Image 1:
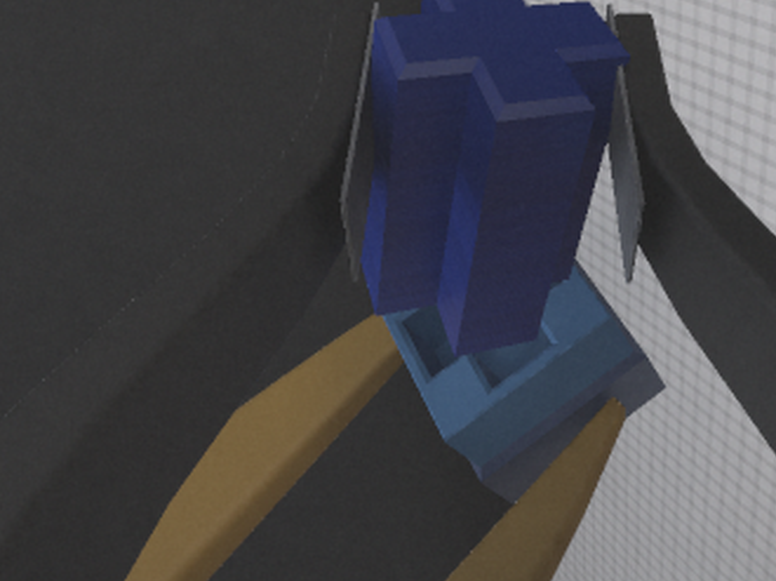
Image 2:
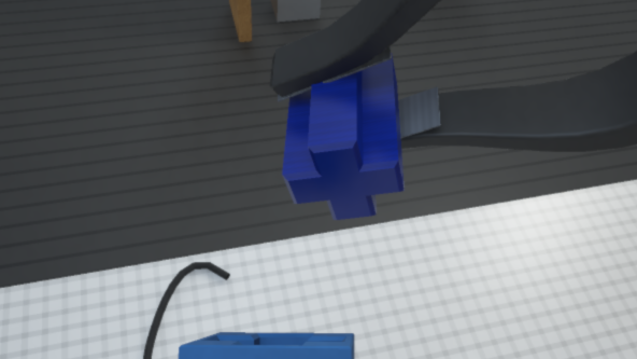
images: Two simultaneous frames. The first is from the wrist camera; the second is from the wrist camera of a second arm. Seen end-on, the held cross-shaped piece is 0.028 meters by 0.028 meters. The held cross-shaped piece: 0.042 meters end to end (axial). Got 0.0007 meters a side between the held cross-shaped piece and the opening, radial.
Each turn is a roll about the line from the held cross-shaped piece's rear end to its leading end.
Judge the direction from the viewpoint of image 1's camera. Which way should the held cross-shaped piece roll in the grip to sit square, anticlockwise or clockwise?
Clockwise
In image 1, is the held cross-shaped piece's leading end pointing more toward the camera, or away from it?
Away
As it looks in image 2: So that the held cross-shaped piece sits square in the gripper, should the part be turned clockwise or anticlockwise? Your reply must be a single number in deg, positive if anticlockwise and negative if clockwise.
19.3
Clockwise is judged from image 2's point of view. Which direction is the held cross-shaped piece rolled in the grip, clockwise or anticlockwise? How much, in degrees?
19.3° clockwise
